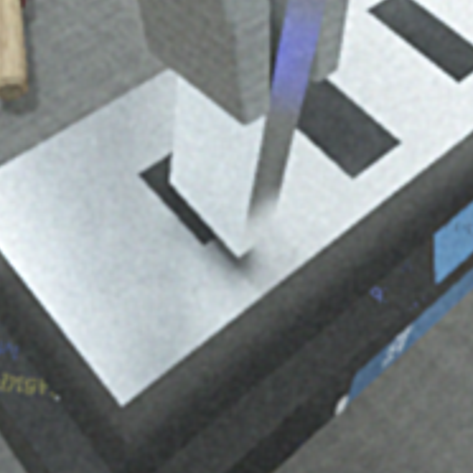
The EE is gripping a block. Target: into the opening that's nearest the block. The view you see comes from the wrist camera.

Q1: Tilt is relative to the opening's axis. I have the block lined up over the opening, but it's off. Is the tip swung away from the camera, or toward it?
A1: Away from the camera.

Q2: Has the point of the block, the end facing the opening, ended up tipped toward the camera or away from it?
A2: Away from it

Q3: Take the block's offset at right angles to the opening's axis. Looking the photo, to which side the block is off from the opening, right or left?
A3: Right

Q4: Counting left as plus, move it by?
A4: 6 mm

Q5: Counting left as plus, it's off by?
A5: -6 mm

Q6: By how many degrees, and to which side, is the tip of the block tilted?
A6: 1.9° to the left

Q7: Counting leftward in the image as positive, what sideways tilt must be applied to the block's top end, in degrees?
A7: 1.9°

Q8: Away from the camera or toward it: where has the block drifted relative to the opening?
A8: Toward it
